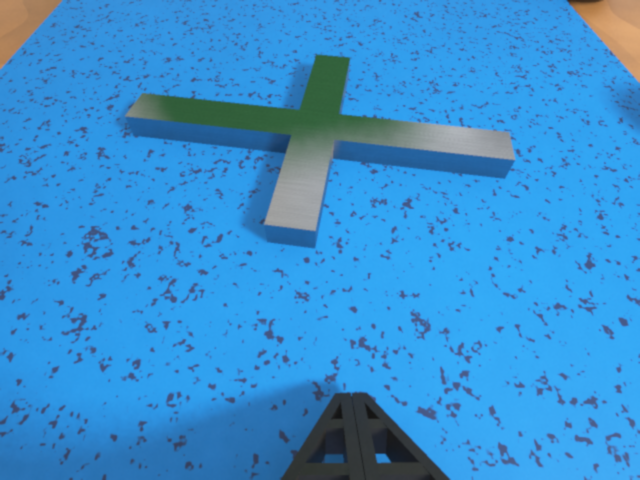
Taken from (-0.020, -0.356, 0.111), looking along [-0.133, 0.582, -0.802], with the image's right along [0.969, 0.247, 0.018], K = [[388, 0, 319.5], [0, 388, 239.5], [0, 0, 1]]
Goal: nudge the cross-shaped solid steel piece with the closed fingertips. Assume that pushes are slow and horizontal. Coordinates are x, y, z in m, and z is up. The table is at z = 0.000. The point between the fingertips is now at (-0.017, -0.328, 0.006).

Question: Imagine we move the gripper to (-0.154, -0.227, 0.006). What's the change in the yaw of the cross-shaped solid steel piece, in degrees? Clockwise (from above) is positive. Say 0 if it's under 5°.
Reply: 0

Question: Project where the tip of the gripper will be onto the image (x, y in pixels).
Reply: (101, 98)
